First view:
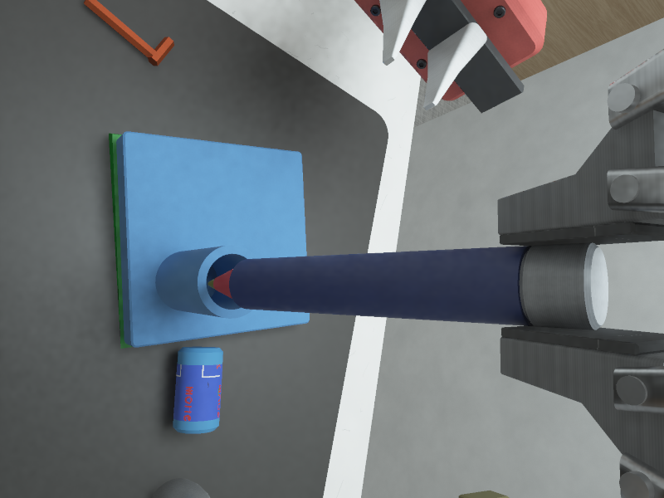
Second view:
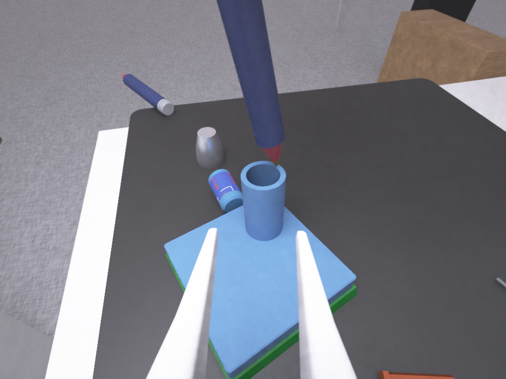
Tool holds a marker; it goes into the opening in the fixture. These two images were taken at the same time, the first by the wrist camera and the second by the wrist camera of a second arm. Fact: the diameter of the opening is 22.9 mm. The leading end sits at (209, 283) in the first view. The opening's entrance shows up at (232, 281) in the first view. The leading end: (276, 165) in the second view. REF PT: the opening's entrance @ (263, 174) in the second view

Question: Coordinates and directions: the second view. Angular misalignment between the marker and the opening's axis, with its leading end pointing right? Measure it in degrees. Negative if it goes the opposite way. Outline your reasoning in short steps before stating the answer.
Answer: Leading end at (276, 165)
50 mm back along its center line: (262, 101)
If it were straight, that would be at (278, 94)
The difference has a component of 16.3 px left
At about 1.84 px/mm, that's 16.3 / 1.84 = 8.9 mm
Its rear end leans asin(8.9 / 50) = 10° that way, so its leading end points right
So: 10
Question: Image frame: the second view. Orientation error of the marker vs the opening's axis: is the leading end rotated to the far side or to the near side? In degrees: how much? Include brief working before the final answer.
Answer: If it were straight, the marker would be seen about 51° from end-on
It's seen about 45° from end-on
Its rear end leans 51 - 45 = 6° to the near side, so its leading end points to the far side
So: 6 degrees to the far side
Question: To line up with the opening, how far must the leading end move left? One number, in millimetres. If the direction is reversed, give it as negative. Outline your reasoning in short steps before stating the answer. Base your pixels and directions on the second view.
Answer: Leading end at (276, 165), opening at (263, 174)
Gap along the axis ≈ 2.6 mm
Pushed straight in, it lands at (276, 168)
Its miss has a component of 13.3 px right
Scale that way ≈ 1.49 px/mm
Offset = 13.3 / 1.49 = 8.9 mm
So: 8.9
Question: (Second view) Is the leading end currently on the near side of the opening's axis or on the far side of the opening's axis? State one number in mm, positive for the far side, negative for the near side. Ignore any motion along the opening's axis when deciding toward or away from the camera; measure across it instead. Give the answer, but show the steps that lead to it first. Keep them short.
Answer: The second view: leading end at (276, 165), opening at (263, 174)
The first view: leading end at (209, 283), opening at (232, 281)
Let g be the gap along the axis, d the offset away from the second view's camera, and s the offset to the right in the second view
s ≈ 8.9 mm
In the second view it looks 6.1 mm out along the axis: 0.76 g + 0.65 d - 0.02 s = 6.1
In the first view it looks 1.0 mm across the axis (down is positive): 0.85 d - 0.52 s = 1.0
Solving: g = 2.6 mm, d = 6.6 mm
So: 6.6
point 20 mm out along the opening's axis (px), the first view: (256, 281)
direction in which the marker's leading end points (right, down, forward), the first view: [-0.76, 0.04, 0.65]
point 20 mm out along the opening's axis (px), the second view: (262, 150)
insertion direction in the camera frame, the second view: [0.04, 0.72, 0.69]
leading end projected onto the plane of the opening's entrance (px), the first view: (207, 283)
